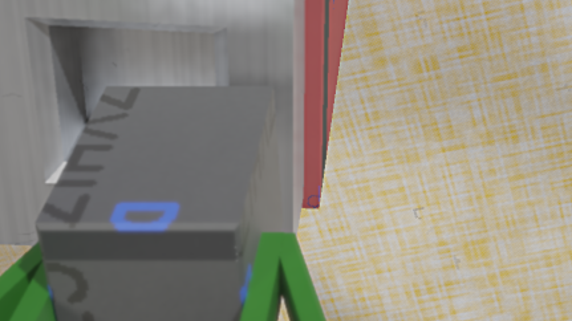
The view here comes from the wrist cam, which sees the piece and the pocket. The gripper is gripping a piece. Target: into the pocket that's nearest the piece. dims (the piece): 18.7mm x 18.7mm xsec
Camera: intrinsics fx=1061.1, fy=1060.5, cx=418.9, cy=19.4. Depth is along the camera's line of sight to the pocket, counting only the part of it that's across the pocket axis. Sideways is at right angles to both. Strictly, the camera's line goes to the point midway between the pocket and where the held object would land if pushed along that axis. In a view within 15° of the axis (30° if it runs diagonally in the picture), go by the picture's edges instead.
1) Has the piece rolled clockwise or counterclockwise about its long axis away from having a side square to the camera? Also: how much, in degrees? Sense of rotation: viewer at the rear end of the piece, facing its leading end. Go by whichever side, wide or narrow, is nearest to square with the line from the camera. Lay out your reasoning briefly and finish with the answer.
Across its leading end, its midline runs from [122, 153] to [274, 153]
Square to the camera, that would run from [123, 131] to [271, 175]
So it's rolled about 20° counterclockwise
Final answer: counterclockwise, 20°
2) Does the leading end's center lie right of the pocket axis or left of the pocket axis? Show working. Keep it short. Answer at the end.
Leading end at [198, 153], pocket at [132, 107]
Gap along the axis ≈ 9.9 mm
Pushed straight in, it lands at [213, 108]
Its miss has a component of 75.5 px right
Scale that way ≈ 8.17 px/mm
Offset = 75.5 / 8.17 = 9.2 mm
Final answer: right
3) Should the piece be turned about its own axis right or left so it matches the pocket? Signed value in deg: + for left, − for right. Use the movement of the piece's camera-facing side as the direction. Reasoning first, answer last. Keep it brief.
Across its leading end, its midline runs from [122, 153] to [274, 153]
Matched to the pocket, that would run from [121, 150] to [275, 157]
So it's rolled about 3° left
Final answer: -3
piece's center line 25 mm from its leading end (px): [149, 301]
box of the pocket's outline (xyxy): [42, 32, 216, 178]
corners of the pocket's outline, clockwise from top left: [42, 32], [210, 40], [216, 178], [59, 170]
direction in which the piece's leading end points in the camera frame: [0.00, -0.45, 0.89]
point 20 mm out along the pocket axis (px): [87, 205]
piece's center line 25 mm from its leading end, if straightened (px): [149, 301]
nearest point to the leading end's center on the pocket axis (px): [111, 152]
